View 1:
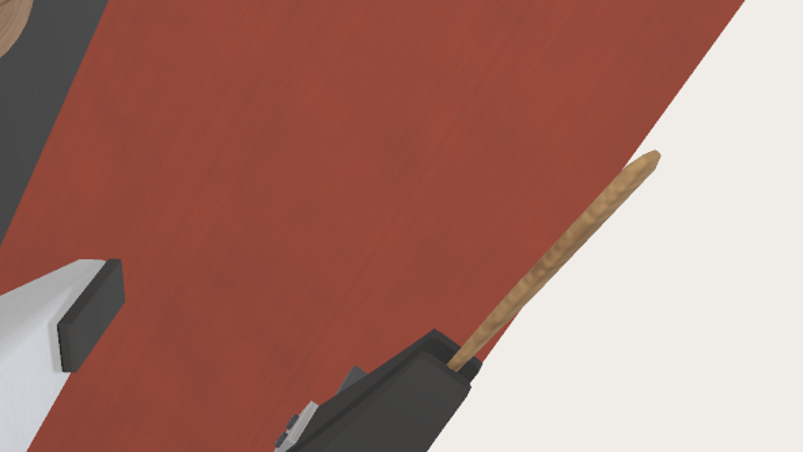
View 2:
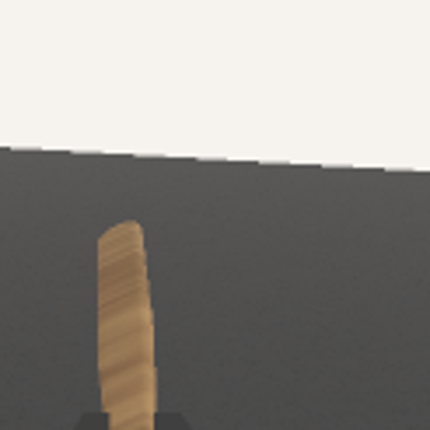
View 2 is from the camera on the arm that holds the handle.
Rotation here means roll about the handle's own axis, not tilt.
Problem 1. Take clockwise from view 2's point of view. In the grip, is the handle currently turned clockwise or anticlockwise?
Anticlockwise
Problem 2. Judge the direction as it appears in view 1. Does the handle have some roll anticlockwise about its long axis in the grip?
No
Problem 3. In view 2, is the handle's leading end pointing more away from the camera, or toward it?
Away
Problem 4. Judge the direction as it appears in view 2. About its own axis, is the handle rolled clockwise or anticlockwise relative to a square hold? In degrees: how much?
Anticlockwise, 25°
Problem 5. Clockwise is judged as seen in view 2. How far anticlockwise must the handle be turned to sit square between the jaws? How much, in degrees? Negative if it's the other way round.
-25
